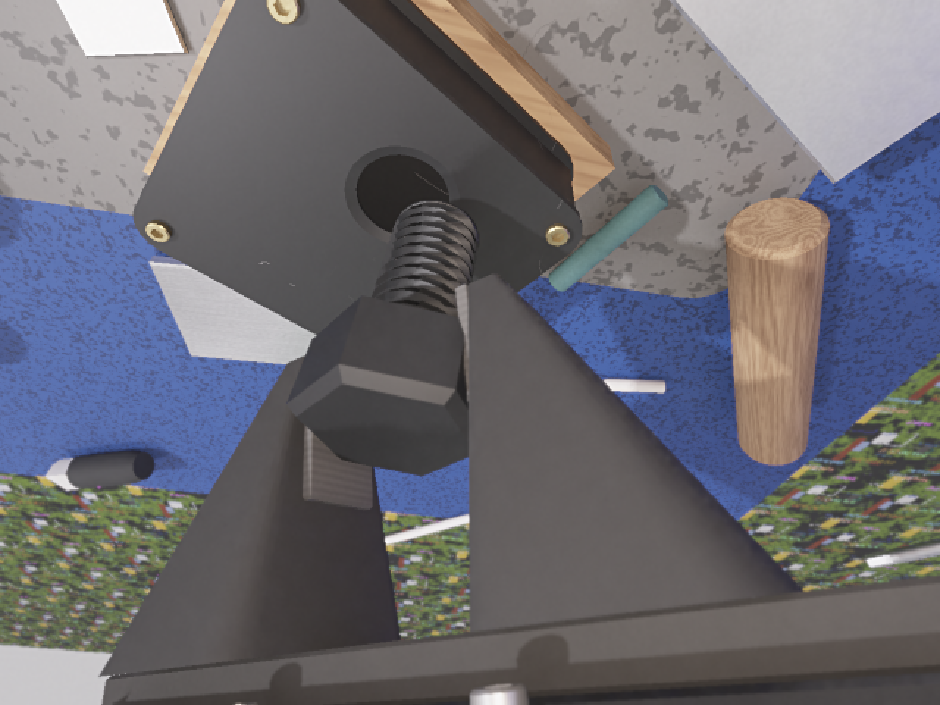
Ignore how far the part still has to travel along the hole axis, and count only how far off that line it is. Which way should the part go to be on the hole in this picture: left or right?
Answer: left

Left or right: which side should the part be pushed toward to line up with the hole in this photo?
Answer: left

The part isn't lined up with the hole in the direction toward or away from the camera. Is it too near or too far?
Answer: Too far

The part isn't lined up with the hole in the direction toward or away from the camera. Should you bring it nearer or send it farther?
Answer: Nearer

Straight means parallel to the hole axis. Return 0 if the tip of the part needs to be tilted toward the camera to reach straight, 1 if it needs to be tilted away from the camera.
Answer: 1

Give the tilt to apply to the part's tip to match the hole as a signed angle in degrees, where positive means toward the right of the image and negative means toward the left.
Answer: -3.9°

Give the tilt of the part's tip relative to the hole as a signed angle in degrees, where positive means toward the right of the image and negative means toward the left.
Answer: +3.9°

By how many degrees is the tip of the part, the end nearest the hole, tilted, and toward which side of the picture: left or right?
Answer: 3.9° to the right
